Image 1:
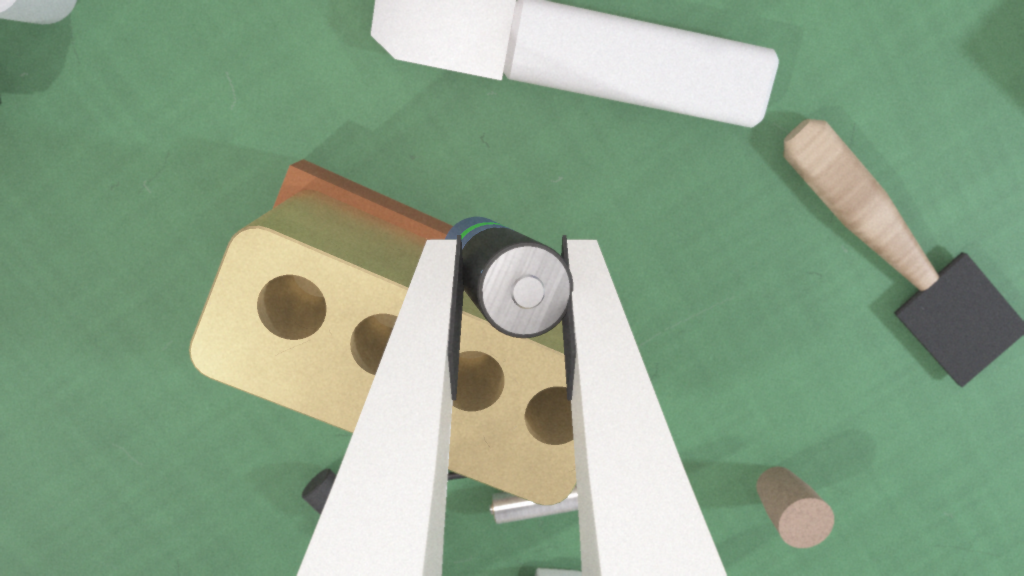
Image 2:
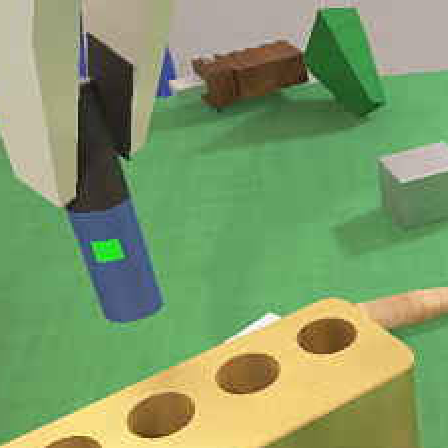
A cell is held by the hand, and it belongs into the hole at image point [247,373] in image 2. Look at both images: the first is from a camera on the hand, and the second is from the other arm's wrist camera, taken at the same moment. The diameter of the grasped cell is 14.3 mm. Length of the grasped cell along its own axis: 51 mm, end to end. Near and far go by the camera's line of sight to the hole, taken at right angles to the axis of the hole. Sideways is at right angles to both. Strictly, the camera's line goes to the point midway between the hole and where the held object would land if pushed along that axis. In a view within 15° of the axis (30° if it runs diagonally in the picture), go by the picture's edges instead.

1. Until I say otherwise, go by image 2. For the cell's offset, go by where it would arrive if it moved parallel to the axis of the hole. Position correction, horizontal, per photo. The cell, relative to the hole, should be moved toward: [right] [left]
Right
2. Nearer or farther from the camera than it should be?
farther
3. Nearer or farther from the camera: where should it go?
nearer
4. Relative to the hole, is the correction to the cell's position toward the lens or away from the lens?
Toward the lens
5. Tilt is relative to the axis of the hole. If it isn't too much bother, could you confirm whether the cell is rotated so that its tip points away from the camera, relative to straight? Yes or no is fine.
No
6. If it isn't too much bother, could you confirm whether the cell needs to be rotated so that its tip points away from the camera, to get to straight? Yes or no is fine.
Yes
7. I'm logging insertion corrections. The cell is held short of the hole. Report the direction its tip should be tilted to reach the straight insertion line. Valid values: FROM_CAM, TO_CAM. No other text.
FROM_CAM
